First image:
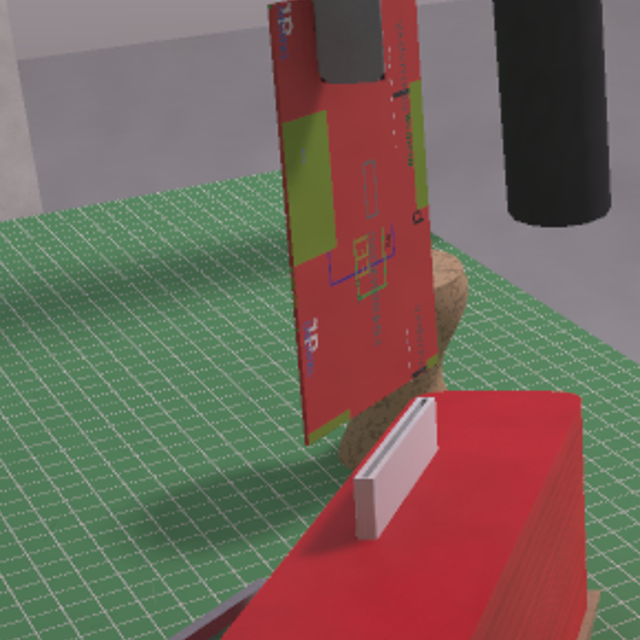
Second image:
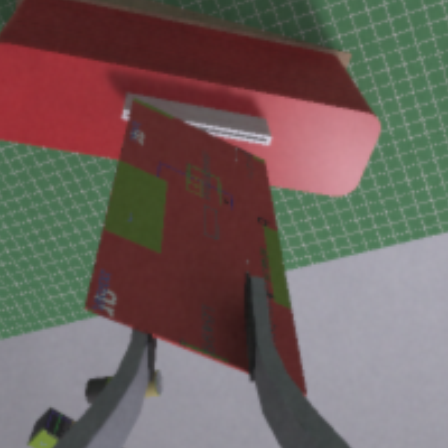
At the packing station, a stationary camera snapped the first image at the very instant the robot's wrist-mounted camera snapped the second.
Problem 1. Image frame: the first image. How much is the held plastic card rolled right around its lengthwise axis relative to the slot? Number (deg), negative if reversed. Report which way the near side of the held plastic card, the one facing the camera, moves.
-16
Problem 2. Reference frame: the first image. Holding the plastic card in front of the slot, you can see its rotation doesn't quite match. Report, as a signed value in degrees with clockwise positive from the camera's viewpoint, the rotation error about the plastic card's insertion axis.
+16 degrees
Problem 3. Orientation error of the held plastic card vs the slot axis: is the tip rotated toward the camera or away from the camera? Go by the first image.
away
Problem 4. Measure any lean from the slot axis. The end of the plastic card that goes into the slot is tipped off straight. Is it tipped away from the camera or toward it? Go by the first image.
away
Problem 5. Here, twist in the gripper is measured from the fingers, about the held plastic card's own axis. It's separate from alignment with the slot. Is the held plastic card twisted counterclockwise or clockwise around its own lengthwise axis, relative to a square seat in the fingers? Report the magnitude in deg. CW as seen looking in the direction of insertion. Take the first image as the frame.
clockwise, 29°
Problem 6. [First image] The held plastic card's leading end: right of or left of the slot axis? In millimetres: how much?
left, 3.9 mm
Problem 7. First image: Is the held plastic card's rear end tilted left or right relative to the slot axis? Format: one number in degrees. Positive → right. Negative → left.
-1
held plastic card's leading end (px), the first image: (376, 402)
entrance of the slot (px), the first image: (397, 435)
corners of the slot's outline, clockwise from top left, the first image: (421, 399), (427, 399), (369, 475), (362, 475)
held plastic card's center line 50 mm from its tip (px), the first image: (359, 168)
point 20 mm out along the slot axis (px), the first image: (392, 343)
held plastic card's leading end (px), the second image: (200, 130)
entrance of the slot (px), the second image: (198, 127)
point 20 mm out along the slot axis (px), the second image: (200, 160)
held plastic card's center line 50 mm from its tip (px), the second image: (200, 231)
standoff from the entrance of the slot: 7.4 mm
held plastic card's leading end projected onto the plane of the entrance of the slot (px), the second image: (199, 119)
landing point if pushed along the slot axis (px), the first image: (378, 435)
